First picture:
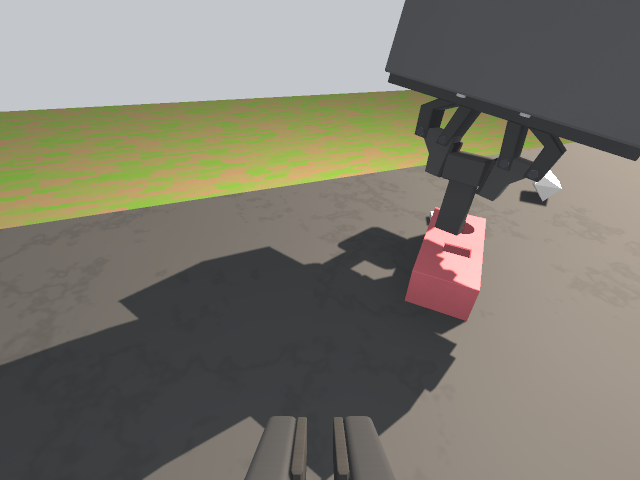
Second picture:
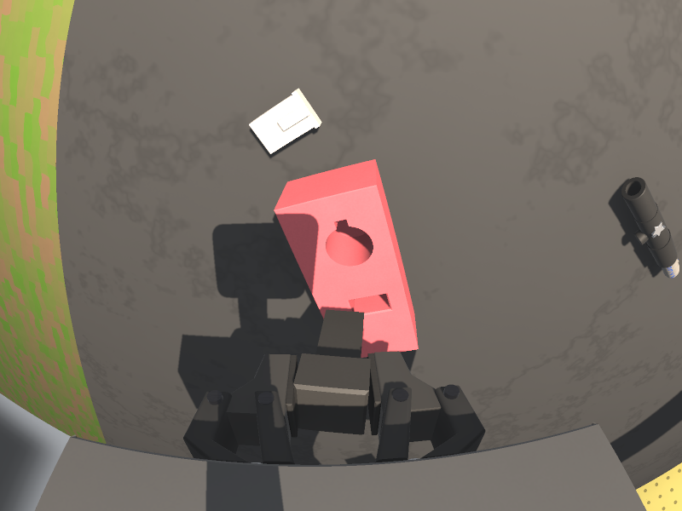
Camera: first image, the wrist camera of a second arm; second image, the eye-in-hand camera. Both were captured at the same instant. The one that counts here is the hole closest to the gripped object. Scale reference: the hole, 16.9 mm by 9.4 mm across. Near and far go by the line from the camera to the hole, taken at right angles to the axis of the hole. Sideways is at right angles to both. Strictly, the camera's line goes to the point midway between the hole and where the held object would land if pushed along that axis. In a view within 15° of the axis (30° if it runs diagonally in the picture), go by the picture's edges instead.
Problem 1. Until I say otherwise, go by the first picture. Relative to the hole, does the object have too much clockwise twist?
Yes.
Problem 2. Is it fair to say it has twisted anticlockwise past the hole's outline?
No
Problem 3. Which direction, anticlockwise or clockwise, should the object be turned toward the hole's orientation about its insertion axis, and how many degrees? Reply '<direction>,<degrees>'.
anticlockwise,17
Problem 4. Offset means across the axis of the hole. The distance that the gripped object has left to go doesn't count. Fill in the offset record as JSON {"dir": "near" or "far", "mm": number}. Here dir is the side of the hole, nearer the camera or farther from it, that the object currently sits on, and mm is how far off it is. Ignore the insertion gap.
{"dir": "far", "mm": 4.3}
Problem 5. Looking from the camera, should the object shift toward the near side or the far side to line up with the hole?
Near side
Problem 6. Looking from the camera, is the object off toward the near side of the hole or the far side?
Far side
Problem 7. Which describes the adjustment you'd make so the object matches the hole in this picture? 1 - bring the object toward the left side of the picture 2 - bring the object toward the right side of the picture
2
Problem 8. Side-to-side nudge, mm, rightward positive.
9.4 mm
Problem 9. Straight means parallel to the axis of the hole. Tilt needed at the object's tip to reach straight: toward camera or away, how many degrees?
Away, 10°
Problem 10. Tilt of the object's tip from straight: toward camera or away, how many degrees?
Toward, 10°
